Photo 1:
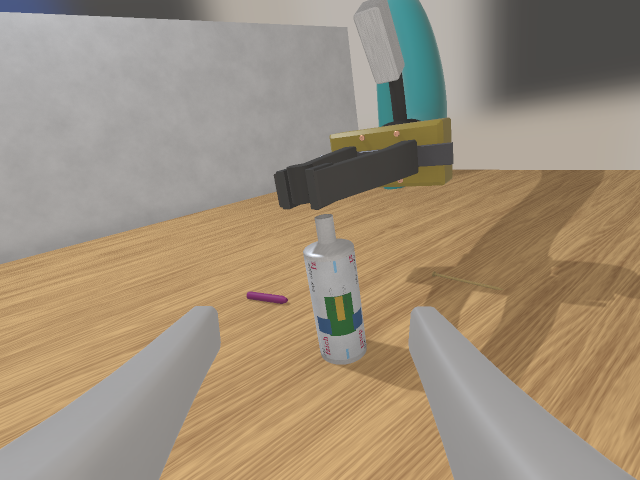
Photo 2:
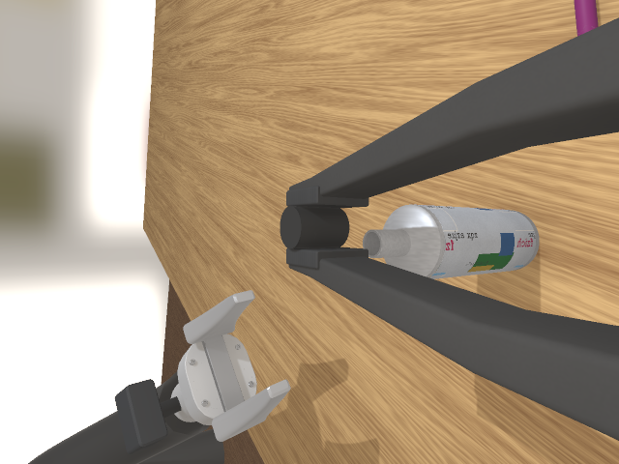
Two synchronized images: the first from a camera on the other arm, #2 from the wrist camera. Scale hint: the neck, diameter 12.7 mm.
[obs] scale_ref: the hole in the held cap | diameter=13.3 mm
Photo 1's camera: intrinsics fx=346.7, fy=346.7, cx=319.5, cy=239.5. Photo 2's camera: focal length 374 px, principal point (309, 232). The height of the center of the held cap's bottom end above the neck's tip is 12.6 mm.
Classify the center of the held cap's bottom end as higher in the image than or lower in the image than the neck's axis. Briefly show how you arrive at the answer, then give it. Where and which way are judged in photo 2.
Leading end at (337, 227), neck at (371, 243)
Gap along the axis ≈ 12.6 mm
Pushed straight on, it lands at (359, 227)
Its miss has a component of 16.2 px up in the image
Scale that way ≈ 2.25 px/mm
Offset = 16.2 / 2.25 = 7.2 mm
So: higher

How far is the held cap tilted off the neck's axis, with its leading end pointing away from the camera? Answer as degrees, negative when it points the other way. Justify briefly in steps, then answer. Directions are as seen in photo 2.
If it were straight, the held cap would be seen about 53° from end-on
It's seen about 53° from end-on
Its rear end leans 53 - 53 = 0°
So: 0

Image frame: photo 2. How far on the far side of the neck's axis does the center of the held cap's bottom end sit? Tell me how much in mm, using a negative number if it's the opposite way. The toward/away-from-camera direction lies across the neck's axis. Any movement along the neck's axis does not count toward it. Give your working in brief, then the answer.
Photo 2: leading end at (337, 227), neck at (371, 243)
Photo 1: leading end at (305, 201), neck at (323, 216)
Let g be the gap along the axis, d the offset away from photo 2's camera, and s the offset downward in photo 2
s ≈ -7.2 mm
In photo 2 it looks 14.5 mm out along the axis: 0.74 g + 0.68 d + 0.02 s = 14.5
In photo 1 it looks 11.6 mm out along the axis: 0.97 g - 0.2 d - 0.14 s = 11.6
Solving: g = 12.5 mm, d = 7.9 mm
So: +7.9
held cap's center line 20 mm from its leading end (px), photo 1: (300, 171)
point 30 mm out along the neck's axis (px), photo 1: (316, 172)
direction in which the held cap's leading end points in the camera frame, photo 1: [0.15, 0.94, 0.31]
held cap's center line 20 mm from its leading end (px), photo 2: (298, 227)
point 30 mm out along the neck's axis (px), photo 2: (314, 245)
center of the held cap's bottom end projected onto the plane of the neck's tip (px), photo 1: (308, 219)
